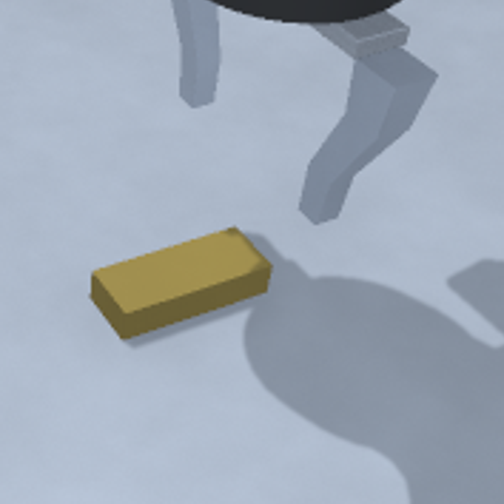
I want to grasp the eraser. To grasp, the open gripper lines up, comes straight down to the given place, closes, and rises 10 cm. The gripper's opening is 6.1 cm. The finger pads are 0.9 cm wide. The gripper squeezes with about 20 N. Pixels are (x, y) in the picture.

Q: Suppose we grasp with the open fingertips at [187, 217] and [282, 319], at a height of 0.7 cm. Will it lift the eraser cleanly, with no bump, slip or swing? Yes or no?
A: Yes
